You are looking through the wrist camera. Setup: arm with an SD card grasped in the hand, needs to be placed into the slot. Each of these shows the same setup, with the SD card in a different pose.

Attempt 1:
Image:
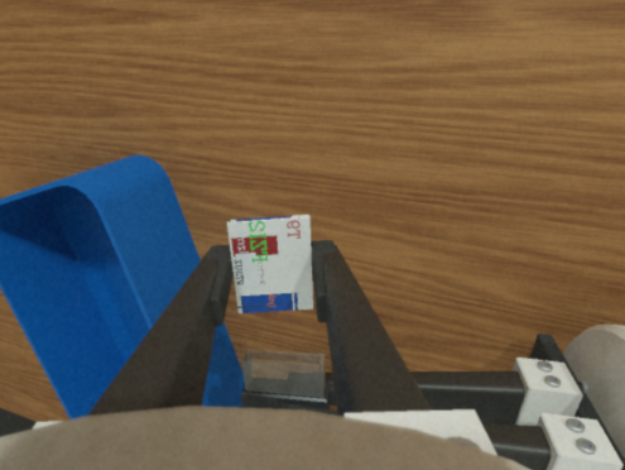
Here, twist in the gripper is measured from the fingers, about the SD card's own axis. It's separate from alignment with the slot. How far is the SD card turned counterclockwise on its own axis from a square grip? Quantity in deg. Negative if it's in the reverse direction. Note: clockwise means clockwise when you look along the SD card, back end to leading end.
1
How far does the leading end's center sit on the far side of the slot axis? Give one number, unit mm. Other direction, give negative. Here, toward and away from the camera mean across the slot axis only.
-6.4
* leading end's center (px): [275, 309]

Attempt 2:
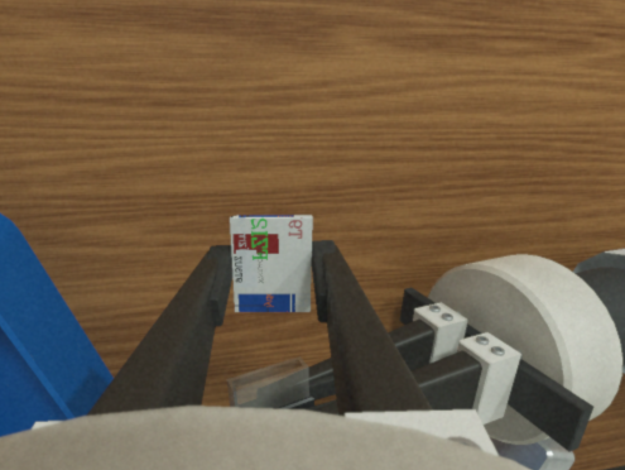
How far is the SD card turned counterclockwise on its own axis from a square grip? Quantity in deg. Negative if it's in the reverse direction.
0
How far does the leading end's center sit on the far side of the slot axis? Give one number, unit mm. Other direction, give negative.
-4.9
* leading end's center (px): [272, 310]

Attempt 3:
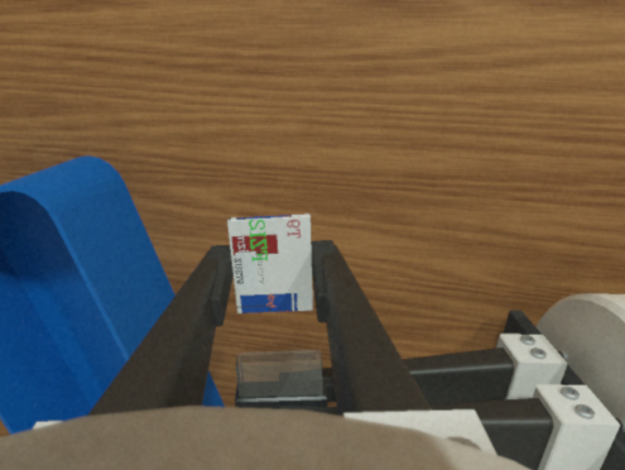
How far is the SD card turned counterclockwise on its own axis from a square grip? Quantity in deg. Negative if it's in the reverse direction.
0
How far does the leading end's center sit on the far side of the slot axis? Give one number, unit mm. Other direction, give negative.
0.0
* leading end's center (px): [275, 310]

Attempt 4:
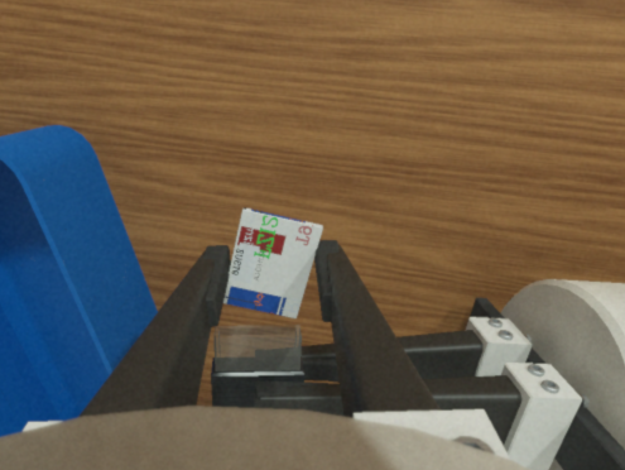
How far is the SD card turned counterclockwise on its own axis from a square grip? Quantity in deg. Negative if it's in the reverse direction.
0
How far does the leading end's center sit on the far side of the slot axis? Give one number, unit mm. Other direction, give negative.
-2.7
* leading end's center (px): [259, 309]

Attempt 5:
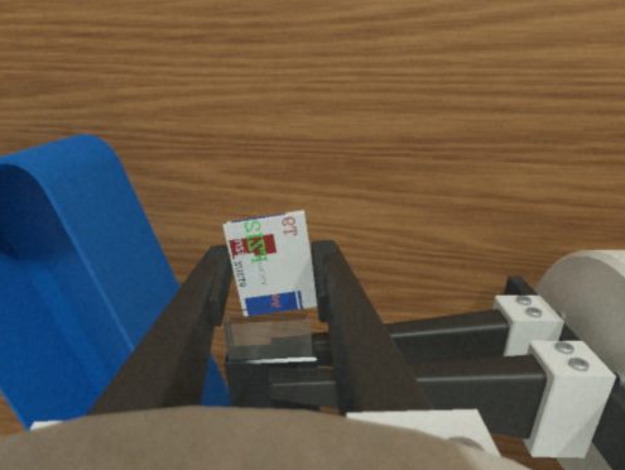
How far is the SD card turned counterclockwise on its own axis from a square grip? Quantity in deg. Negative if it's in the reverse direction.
0
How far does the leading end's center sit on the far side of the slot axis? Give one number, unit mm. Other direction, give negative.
-5.5
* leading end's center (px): [281, 310]

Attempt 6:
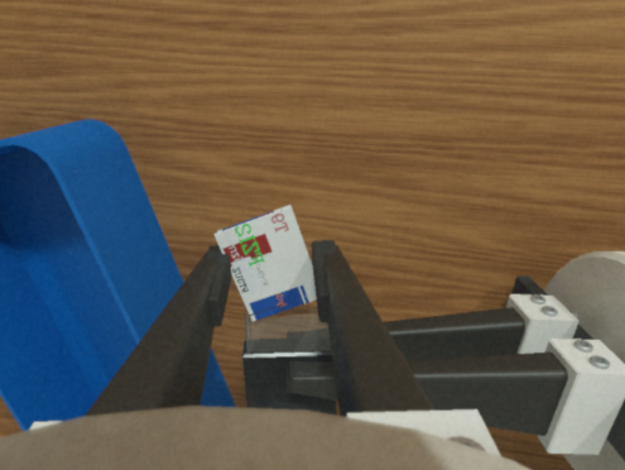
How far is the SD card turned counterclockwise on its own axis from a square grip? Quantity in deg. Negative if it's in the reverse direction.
5
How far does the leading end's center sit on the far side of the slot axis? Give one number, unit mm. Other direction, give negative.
-4.4
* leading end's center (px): [287, 308]

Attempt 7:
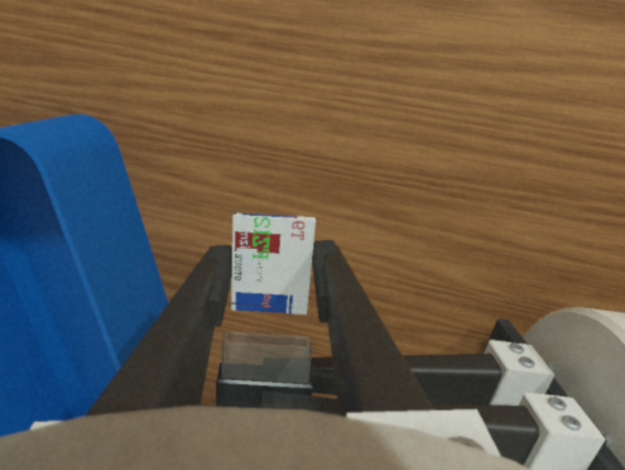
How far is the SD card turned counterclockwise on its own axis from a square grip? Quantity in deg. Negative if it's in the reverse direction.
0
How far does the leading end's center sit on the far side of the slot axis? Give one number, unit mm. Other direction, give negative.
2.2
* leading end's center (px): [269, 310]

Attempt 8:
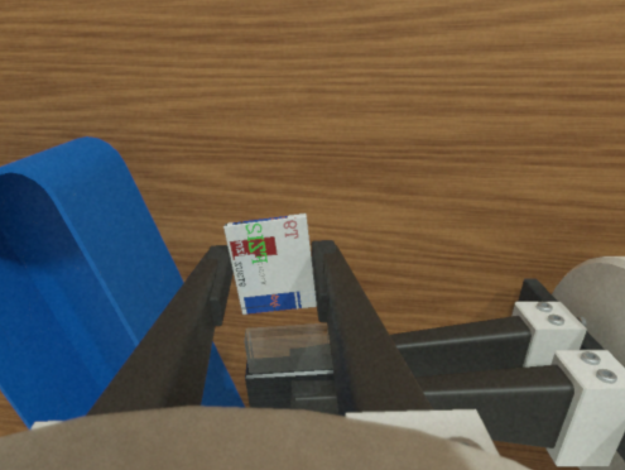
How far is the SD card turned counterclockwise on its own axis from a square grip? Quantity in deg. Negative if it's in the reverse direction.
0
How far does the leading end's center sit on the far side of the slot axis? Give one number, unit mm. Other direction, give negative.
0.7
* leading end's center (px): [279, 308]
